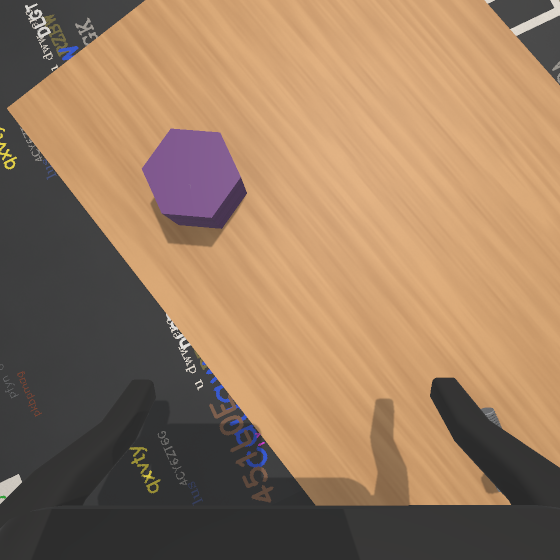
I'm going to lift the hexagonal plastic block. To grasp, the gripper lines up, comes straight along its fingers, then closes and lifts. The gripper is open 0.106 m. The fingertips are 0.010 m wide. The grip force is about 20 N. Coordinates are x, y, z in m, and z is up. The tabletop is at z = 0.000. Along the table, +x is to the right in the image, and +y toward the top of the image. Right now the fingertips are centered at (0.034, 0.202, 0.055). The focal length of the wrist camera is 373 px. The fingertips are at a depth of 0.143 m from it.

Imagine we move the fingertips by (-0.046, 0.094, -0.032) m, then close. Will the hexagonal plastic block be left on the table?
No

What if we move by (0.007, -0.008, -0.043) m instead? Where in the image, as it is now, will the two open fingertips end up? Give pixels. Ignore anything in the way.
(198, 385) and (412, 383)

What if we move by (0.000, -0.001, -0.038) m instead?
(182, 372) and (401, 371)

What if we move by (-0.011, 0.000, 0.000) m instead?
(126, 390) and (402, 388)
